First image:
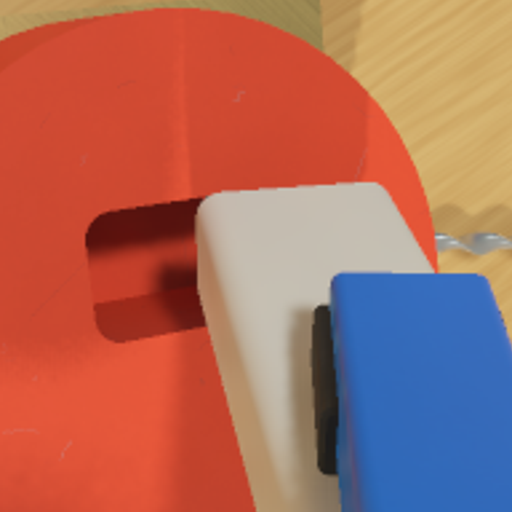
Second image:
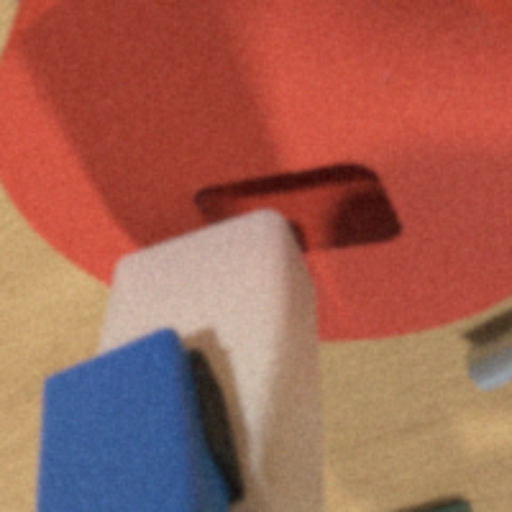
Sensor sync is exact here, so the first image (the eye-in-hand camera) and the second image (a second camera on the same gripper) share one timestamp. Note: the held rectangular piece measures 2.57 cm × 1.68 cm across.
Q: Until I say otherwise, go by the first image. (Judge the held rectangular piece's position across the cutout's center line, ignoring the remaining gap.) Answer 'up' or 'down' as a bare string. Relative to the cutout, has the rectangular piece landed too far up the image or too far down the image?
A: up
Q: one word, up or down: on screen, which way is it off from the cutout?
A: up
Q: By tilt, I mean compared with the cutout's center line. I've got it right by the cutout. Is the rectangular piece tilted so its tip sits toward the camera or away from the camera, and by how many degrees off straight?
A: Tip away from the camera, 4°
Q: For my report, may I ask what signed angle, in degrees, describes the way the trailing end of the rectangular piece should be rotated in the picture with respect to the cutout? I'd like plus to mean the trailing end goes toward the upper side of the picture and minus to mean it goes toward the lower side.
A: +24°
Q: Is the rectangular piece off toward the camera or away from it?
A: away
